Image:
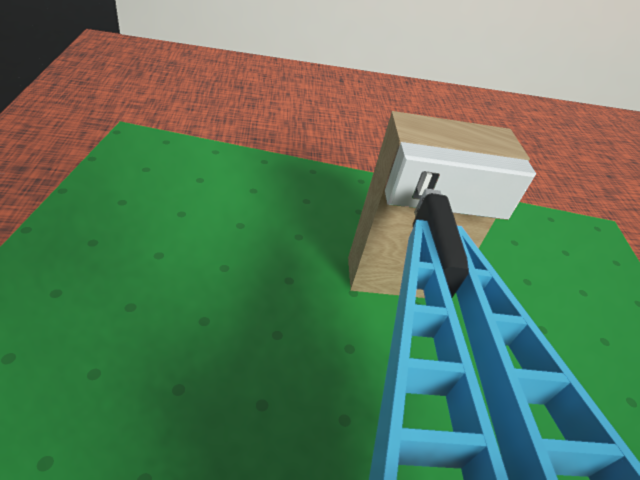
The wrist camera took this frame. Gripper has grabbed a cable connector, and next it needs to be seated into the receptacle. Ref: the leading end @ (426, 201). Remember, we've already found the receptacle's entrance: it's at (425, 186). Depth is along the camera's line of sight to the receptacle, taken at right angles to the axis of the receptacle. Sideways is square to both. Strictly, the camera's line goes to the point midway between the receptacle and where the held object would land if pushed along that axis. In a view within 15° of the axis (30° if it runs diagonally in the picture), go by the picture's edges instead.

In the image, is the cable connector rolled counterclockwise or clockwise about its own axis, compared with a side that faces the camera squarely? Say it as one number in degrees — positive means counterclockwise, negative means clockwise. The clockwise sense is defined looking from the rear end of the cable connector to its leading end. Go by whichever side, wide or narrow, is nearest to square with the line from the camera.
-31
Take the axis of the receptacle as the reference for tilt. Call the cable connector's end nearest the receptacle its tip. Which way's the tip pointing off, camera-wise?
Toward the camera.
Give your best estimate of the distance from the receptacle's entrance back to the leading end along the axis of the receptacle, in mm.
8.1 mm
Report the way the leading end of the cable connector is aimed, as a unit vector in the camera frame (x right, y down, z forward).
[0.00, -0.71, 0.70]
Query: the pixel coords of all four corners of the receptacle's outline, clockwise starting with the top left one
(422, 171), (439, 173), (428, 200), (412, 197)
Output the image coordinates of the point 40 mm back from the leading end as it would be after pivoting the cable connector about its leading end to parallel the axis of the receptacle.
(446, 267)
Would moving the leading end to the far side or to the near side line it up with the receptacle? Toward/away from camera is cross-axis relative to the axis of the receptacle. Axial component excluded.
Near side
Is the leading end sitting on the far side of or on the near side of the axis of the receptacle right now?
Far side
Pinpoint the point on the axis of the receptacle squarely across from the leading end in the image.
(429, 197)
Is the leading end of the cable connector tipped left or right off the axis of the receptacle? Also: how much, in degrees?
Right, 1 degree
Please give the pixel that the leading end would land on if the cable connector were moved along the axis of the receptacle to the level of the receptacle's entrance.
(423, 190)
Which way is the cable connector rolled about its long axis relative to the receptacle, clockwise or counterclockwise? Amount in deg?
Clockwise, 1 degree
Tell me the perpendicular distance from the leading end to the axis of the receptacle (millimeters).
2.5 mm
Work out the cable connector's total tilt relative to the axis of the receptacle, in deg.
2 degrees
